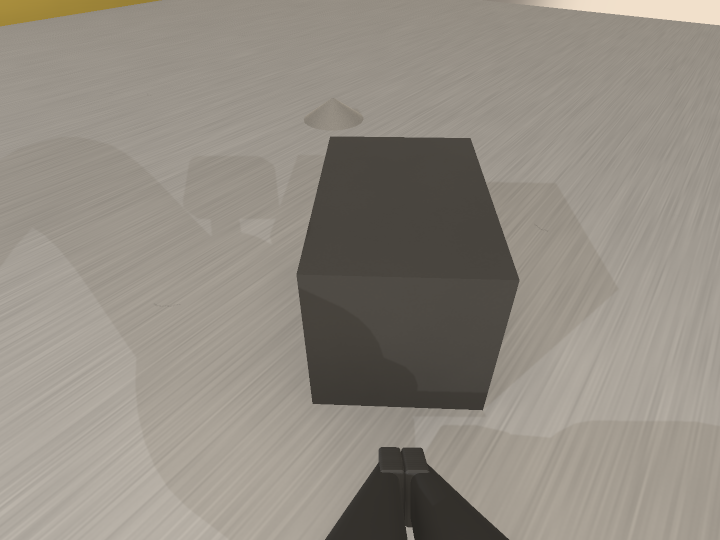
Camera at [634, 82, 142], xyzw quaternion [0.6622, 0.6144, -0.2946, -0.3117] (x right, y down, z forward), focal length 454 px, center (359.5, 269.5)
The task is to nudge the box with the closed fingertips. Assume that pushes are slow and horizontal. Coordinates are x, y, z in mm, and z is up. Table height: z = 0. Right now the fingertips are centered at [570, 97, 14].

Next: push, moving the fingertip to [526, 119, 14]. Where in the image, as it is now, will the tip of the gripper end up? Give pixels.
[441, 351]

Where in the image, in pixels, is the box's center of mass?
[398, 259]

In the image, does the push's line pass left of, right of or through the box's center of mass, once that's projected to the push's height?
Right of it

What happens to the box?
It slides, and turns counterclockwise by about 10° (seen from above).
